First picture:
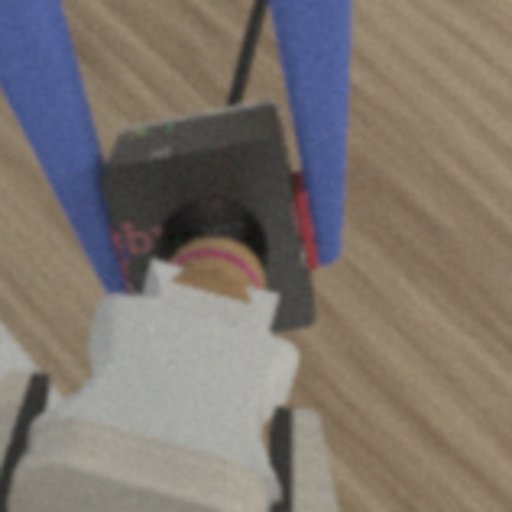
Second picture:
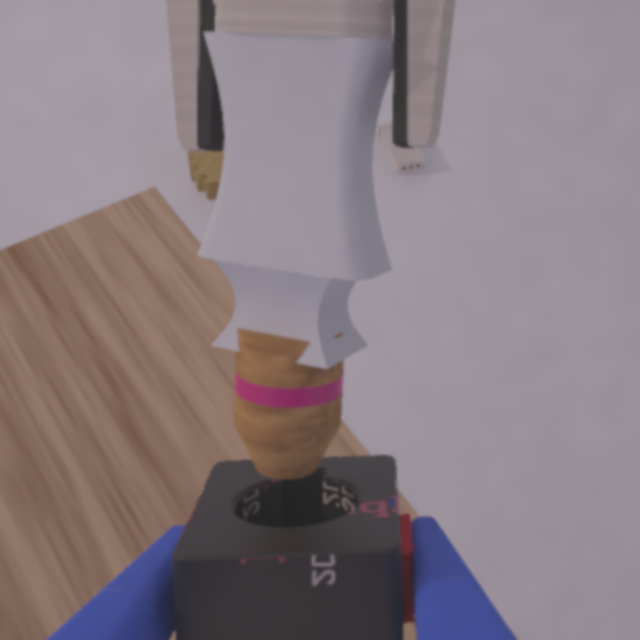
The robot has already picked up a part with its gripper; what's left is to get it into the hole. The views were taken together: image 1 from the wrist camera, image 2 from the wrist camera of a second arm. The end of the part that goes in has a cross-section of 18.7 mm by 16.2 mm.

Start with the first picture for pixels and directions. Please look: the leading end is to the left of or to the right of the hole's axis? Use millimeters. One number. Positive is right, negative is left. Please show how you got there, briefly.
Leading end at (220, 267), hole at (211, 251)
Gap along the axis ≈ 4.7 mm
Pushed straight in, it lands at (221, 256)
Its miss has a component of 10.8 px right
Scale that way ≈ 5.9 px/mm
Offset = 10.8 / 5.9 = 1.8 mm
Answer: 1.8

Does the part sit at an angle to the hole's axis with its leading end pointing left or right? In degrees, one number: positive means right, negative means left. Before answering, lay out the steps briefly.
Leading end at (220, 267)
50 mm back along its center line: (170, 419)
If it were straight, that would be at (205, 435)
The difference has a component of 36.4 px left
At about 8.08 px/mm, that's 36.4 / 8.08 = 4.5 mm
Its rear end leans asin(4.5 / 50) = 5° that way, so its leading end points right
Answer: 5

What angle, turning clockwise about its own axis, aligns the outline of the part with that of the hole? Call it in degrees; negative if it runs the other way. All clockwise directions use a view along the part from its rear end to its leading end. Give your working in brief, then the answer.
Across its leading end, its midline runs from (194, 260) to (246, 275)
Matched to the hole, that would run from (193, 271) to (247, 263)
So it's rolled about 26° clockwise
Answer: -26

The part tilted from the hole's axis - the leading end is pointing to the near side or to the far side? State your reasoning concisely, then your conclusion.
If it were straight, the part would be seen about 25° from end-on
It's seen about 24° from end-on
Its rear end leans 25 - 24 = 1° to the near side, so its leading end points to the far side
Answer: far side
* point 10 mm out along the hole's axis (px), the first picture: (208, 276)
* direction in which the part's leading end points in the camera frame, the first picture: [0.17, -0.30, 0.94]
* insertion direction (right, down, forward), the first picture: [0.08, -0.34, 0.94]
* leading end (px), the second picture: (286, 466)
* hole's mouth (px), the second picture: (296, 499)
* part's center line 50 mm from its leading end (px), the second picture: (298, 138)
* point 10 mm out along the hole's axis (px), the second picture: (294, 434)
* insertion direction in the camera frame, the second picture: [0.03, 1.00, 0.06]
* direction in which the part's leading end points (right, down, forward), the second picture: [-0.05, 0.99, 0.12]
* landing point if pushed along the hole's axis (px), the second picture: (287, 496)

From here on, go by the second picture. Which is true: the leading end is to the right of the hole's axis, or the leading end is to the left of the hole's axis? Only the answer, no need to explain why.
left

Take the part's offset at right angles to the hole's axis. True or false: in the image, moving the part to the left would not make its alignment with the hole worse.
False
